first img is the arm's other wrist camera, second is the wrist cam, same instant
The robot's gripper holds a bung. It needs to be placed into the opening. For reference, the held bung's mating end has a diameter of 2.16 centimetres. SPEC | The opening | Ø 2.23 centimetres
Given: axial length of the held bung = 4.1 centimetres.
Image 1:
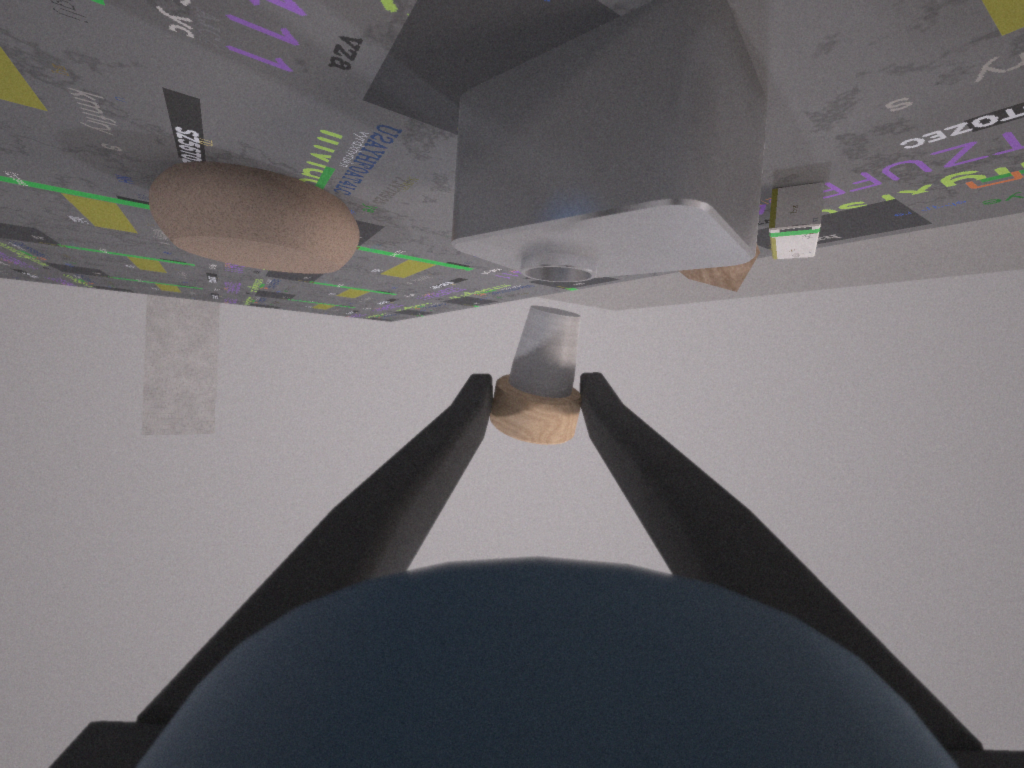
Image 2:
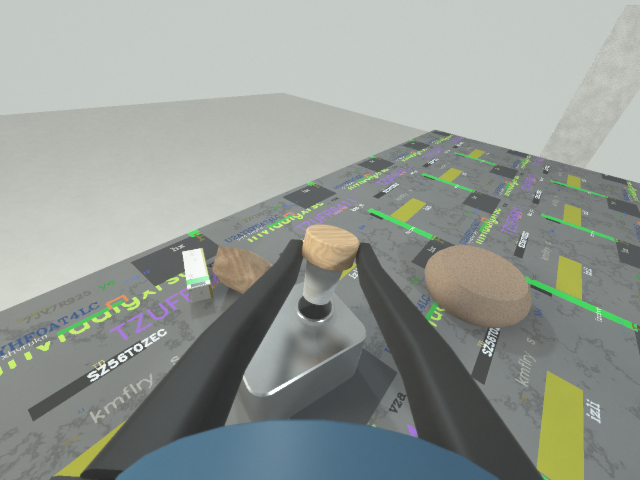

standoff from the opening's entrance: 12.6 mm
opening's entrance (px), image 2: [315, 305]
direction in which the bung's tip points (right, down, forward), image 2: [-0.24, 0.90, 0.38]
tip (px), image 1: [555, 311]

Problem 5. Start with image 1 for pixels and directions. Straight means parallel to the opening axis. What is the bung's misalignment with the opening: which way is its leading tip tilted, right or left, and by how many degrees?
Right, 8 degrees

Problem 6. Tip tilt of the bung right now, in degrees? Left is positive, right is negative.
-8°
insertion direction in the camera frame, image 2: [-0.10, 0.80, 0.60]
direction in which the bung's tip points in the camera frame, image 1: [0.18, -0.94, -0.28]
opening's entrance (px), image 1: [558, 274]
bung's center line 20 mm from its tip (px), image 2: [324, 267]
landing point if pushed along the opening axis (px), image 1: [558, 272]
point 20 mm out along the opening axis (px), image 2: [317, 283]
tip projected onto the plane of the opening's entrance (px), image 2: [314, 309]

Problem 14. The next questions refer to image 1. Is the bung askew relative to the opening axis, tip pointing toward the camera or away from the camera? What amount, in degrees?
toward, 14 deg

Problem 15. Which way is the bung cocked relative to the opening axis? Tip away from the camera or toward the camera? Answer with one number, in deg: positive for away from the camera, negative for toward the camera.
-14
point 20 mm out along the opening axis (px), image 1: [554, 334]
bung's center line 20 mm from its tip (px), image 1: [543, 369]

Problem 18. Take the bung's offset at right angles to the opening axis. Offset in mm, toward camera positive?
3.6 mm

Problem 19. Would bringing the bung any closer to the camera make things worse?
Yes
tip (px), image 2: [316, 296]

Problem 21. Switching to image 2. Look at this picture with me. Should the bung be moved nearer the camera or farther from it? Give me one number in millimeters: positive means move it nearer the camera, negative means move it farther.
-3.6 mm

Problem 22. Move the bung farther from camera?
Yes

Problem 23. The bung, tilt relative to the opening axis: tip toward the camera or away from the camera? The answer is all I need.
toward

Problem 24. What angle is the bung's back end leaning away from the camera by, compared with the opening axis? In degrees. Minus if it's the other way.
14
